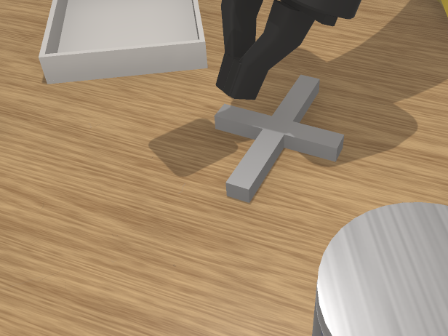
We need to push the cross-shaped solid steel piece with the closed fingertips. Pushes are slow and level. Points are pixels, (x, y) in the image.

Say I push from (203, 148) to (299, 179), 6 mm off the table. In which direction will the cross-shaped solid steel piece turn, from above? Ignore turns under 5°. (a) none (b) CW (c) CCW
c

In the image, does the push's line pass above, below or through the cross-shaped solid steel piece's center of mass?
Below it

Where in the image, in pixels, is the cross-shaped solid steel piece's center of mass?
(277, 131)

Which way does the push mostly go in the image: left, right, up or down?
right
